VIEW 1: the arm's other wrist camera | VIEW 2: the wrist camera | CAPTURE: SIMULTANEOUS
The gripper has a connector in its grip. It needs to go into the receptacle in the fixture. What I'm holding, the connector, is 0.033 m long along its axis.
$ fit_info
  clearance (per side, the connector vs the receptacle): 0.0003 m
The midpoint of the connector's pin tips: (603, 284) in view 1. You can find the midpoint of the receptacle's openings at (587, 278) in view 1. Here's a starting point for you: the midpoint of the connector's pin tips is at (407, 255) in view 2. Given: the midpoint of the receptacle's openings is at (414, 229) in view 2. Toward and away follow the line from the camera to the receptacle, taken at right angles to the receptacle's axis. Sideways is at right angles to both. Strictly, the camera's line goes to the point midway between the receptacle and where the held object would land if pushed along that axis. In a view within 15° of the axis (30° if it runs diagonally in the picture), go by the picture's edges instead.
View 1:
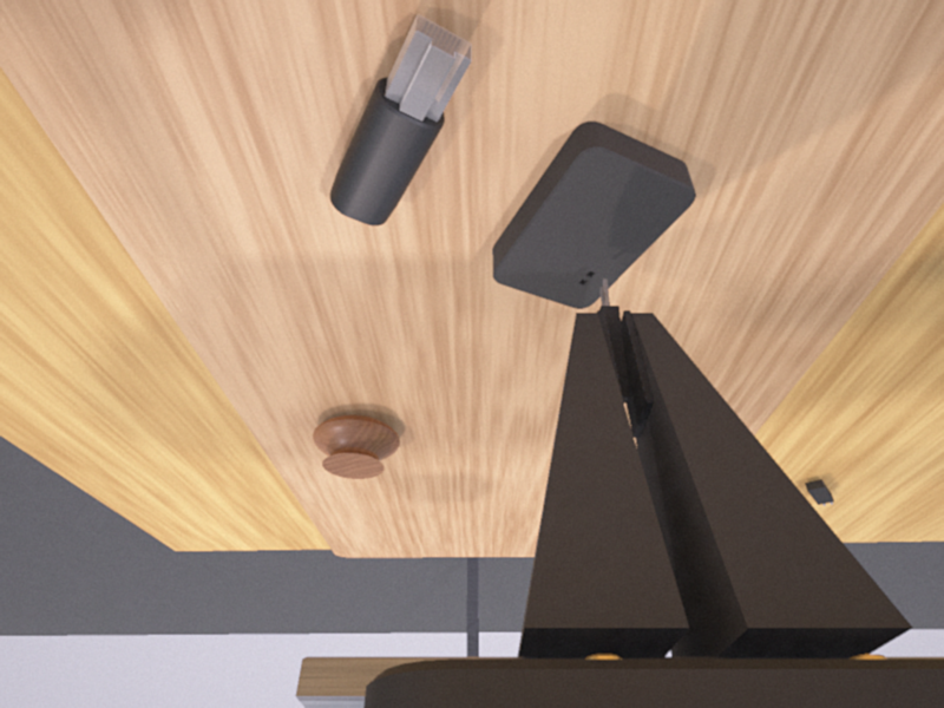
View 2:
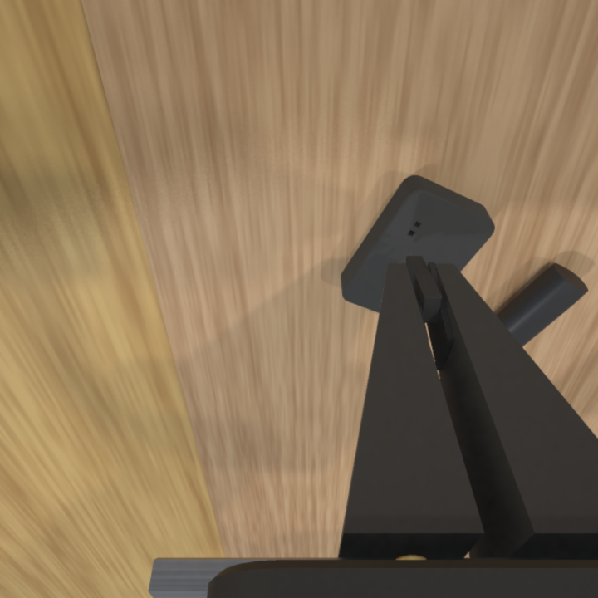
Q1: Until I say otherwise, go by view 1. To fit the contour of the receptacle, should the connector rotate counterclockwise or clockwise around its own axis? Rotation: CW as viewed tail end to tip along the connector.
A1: Clockwise

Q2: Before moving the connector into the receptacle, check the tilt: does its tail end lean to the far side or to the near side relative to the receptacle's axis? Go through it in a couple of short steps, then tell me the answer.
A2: Tip at (603, 284)
10 mm back along its center line: (607, 318)
If it were straight, that would be at (608, 314)
The difference has a component of 4.1 px to the far side
At about 2.45 px/mm, that's 4.1 / 2.45 = 1.7 mm
Its tail end leans asin(1.7 / 10) = 10° that way, so its tip points to the near side
So: Far side

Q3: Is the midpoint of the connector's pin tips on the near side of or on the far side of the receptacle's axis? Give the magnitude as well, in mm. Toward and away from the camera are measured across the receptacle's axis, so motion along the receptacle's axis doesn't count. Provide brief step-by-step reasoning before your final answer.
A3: View 1: tip at (603, 284), receptacle at (587, 278)
View 2: tip at (407, 255), receptacle at (414, 229)
Let g be the gap along the axis, d the offset away from view 1's camera, and s the offset to the right in view 1
s ≈ 3.9 mm
In view 1 it looks 2.1 mm out along the axis: 0.75 g + 0.66 d - 0.01 s = 2.1
In view 2 it looks 7.0 mm out along the axis: 0.57 g - 0.81 d - 0.11 s = 7.0
Solving: g = 6.7 mm, d = -4.4 mm
So: Near side, 4.4 mm

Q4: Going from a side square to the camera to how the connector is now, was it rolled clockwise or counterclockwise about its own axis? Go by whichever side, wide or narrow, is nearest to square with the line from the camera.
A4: Clockwise
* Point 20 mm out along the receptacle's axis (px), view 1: (595, 337)
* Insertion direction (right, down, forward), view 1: [0.00, -0.82, 0.58]
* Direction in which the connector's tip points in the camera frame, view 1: [0.00, -0.91, 0.42]
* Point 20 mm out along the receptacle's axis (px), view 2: (426, 267)
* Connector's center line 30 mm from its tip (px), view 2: (429, 305)
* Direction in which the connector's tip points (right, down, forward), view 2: [0.00, -0.51, 0.86]
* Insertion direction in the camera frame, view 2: [0.00, -0.65, 0.76]
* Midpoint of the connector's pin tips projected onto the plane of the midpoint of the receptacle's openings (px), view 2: (403, 243)
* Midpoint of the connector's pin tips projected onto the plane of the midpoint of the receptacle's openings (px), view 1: (600, 265)

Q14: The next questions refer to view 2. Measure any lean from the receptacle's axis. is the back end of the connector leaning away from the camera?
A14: no

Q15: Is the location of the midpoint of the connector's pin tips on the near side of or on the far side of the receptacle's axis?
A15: Far side

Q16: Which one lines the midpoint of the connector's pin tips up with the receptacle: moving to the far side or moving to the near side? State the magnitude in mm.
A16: Near side, 3.9 mm
